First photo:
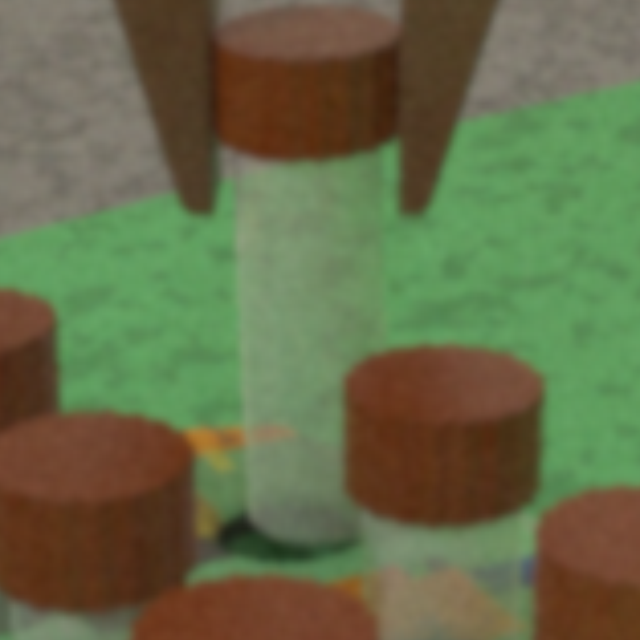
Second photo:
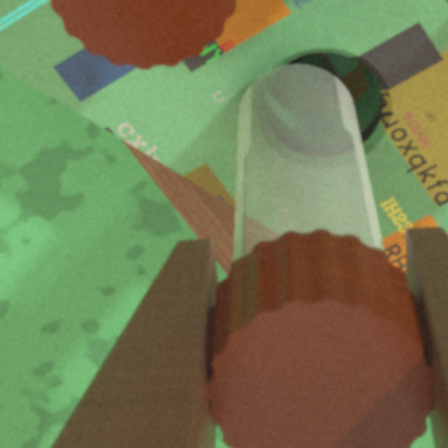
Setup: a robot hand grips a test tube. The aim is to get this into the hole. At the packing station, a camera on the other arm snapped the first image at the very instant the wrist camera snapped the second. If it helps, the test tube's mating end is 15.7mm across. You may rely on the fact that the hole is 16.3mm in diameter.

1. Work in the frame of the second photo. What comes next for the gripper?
Swing the test tube's tail end 2.6° farther from the camera, pivoting on its tip. Shift the test tube 3.7 mm right. Then push it straight in.
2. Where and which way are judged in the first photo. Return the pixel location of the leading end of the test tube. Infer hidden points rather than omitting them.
(319, 515)
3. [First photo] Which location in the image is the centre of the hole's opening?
(286, 526)
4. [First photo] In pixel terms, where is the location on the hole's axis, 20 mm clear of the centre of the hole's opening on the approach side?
(284, 364)
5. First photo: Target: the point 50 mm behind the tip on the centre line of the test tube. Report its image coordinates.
(307, 95)
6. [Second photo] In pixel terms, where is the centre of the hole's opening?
(323, 109)
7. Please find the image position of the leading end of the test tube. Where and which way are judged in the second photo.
(296, 114)
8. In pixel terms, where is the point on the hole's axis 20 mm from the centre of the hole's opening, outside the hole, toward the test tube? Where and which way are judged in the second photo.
(330, 186)
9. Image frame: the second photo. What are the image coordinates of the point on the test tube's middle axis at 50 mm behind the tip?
(316, 344)
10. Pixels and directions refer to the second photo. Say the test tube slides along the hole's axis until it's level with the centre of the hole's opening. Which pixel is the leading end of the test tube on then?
(296, 109)
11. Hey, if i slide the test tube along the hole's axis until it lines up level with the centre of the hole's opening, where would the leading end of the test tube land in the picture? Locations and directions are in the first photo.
(319, 528)
